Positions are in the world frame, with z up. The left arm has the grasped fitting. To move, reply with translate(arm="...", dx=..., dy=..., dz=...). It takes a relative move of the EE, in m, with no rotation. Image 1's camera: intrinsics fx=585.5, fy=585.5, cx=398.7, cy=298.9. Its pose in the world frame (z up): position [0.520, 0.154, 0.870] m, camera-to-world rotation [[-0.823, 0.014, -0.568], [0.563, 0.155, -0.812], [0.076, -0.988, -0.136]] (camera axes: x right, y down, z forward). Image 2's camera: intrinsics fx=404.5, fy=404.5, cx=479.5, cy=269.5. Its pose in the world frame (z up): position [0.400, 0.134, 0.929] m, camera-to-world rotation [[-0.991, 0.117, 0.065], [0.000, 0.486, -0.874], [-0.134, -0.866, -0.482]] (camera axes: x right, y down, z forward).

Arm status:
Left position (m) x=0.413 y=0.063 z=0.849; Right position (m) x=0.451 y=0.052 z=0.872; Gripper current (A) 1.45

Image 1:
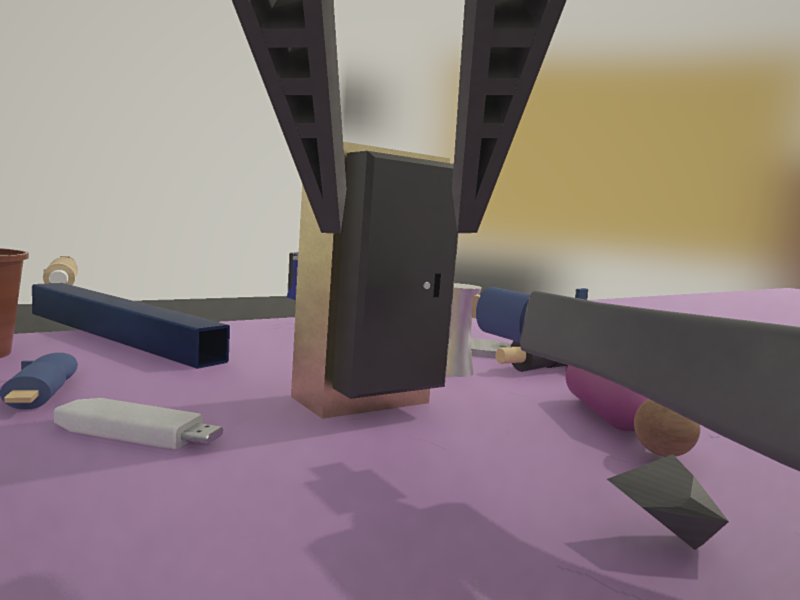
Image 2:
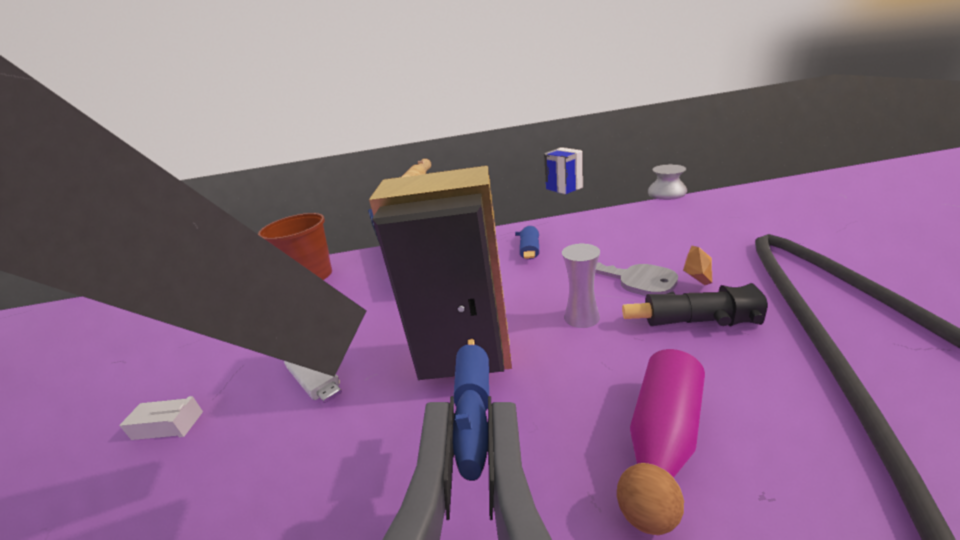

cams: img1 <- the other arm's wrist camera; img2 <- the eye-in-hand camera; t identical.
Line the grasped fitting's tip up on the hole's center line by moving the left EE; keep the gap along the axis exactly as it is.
translate(arm="left", dx=0.000, dy=0.000, dz=0.003)
